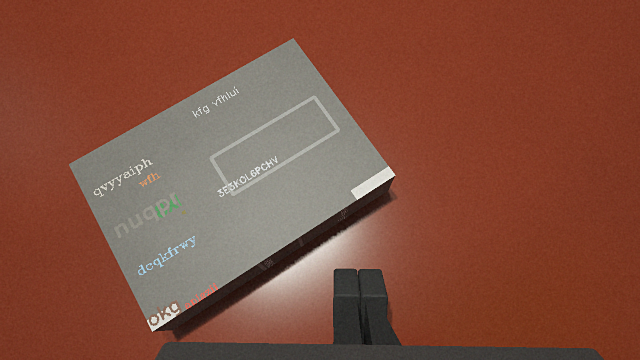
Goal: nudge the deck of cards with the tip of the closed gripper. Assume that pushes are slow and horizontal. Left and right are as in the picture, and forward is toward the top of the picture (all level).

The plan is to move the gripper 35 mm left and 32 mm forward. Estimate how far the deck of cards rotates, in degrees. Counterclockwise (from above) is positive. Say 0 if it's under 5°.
0
